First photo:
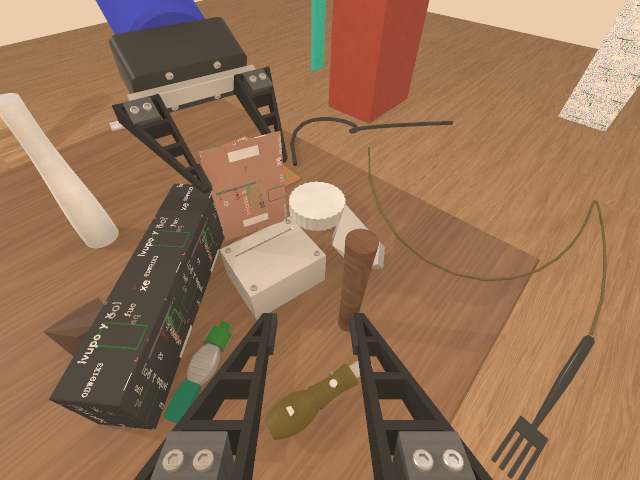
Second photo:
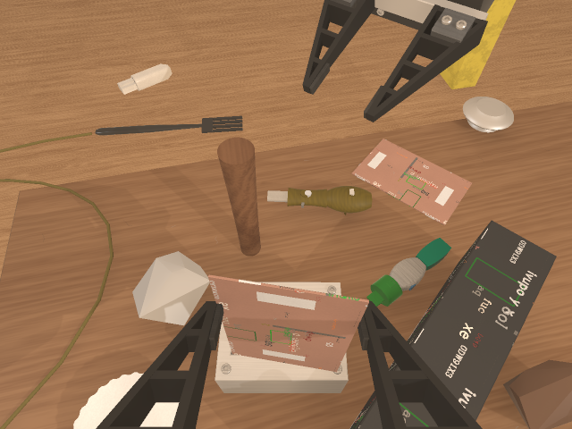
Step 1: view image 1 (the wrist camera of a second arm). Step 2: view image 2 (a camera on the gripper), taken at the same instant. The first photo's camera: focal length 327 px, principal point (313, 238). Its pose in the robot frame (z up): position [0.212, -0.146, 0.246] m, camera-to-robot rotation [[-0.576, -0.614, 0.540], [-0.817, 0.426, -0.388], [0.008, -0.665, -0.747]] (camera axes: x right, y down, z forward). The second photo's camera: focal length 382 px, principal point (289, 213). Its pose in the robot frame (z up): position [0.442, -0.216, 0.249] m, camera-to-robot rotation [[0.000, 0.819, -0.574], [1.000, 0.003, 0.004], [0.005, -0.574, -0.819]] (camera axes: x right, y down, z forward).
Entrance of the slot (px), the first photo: (264, 241)
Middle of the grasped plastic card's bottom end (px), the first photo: (257, 229)
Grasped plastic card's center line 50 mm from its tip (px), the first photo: (248, 184)
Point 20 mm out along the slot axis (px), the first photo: (262, 225)
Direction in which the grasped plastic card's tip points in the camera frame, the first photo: [-0.01, 0.64, 0.77]
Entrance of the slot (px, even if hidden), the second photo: (281, 352)
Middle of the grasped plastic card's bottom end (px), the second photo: (284, 362)
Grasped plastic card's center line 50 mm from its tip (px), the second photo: (285, 327)
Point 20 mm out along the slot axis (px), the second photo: (280, 341)
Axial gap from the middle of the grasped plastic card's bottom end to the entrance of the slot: 9 mm
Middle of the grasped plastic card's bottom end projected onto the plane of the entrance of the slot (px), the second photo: (284, 366)
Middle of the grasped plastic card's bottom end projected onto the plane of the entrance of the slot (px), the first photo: (258, 237)
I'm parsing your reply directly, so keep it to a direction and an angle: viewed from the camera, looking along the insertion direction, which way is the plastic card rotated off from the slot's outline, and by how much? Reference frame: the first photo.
clockwise 9.2°
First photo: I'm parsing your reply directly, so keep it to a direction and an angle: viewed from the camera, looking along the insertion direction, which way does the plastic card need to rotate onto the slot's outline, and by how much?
counterclockwise 9.2°
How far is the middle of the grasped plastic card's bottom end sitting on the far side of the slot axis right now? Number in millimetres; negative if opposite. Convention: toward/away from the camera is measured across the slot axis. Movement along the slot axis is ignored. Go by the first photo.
6
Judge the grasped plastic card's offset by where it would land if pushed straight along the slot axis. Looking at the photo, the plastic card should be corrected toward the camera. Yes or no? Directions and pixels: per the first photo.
Yes
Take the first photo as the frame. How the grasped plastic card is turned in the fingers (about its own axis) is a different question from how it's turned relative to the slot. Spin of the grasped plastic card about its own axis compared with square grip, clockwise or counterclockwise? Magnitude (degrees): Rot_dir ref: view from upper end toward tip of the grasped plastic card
Clockwise, 9.2°
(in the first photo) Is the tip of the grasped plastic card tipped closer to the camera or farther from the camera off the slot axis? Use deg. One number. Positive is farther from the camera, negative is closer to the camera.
1.9
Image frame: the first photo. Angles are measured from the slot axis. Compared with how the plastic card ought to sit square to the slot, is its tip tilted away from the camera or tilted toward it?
Away from the camera
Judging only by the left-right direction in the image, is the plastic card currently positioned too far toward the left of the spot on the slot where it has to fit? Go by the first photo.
Yes
